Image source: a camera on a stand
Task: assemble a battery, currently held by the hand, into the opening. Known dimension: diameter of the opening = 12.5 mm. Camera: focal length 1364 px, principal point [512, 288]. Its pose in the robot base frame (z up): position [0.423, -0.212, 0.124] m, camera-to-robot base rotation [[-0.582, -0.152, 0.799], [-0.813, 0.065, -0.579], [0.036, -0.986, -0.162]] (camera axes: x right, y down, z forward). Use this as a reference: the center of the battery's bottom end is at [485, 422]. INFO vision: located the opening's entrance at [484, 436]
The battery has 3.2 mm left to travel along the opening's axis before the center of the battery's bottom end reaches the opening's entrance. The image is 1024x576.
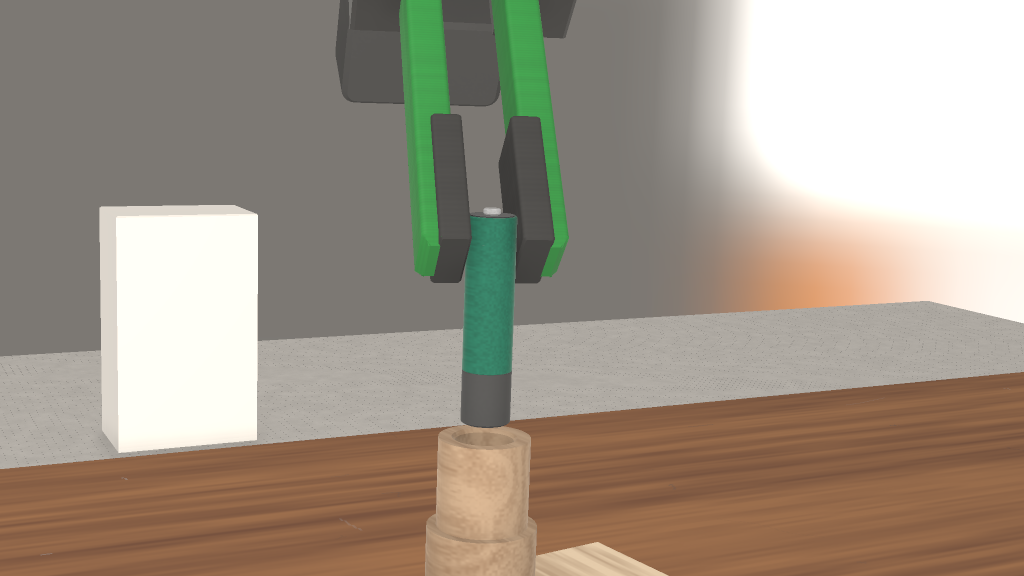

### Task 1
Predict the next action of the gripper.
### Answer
It's lined up and straight, so push it straight in.
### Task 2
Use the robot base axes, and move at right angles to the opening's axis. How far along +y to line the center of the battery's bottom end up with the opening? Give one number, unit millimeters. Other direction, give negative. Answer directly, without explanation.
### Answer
0.0
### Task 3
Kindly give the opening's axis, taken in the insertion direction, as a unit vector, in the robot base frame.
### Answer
[0.00, 0.00, -1.00]
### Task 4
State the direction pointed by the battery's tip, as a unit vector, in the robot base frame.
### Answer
[0.00, 0.00, -1.00]
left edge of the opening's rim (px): [455, 435]
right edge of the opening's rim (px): [514, 437]
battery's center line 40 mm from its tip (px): [491, 233]
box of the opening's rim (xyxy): [455, 428, 514, 444]
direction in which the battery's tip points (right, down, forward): [-0.04, 0.99, 0.16]
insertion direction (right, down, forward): [-0.04, 0.99, 0.16]
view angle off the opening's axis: 74 degrees
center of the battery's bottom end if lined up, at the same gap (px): [485, 422]
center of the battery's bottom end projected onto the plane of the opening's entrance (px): [484, 436]
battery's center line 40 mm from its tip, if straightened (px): [491, 233]
